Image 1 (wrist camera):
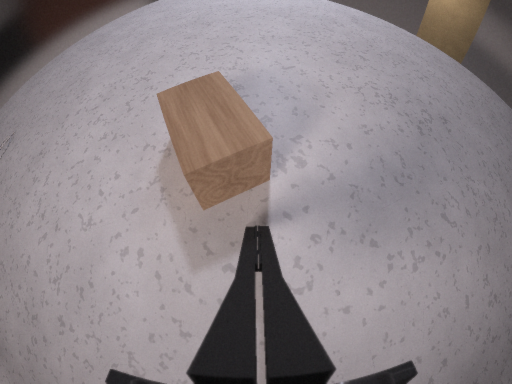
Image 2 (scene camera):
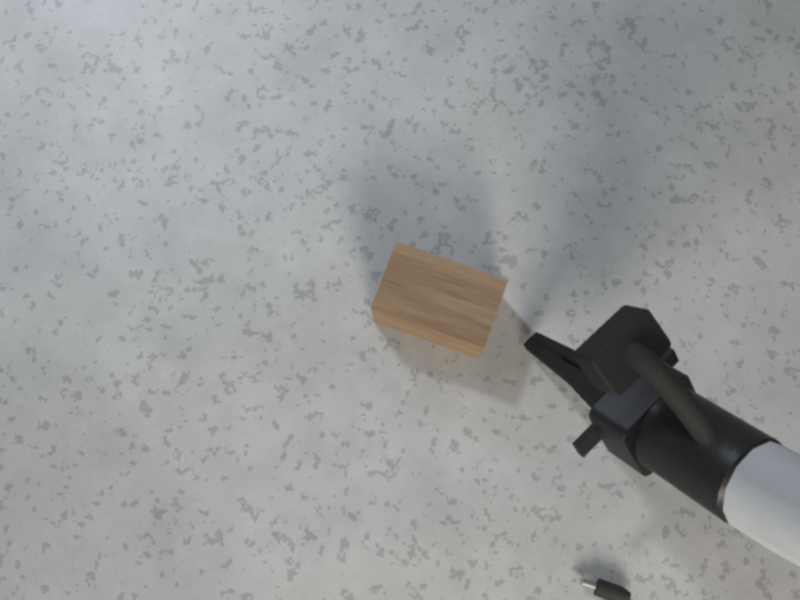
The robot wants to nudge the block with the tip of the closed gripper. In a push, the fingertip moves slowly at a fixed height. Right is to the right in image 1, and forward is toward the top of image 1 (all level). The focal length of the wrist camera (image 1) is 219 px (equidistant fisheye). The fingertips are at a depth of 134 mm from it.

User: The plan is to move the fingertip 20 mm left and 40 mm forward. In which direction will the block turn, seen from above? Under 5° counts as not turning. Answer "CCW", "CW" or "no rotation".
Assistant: no rotation

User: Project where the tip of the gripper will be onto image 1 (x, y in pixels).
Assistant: [228, 175]

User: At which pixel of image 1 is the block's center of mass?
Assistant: [210, 133]

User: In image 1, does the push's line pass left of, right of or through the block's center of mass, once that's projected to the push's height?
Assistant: Through it
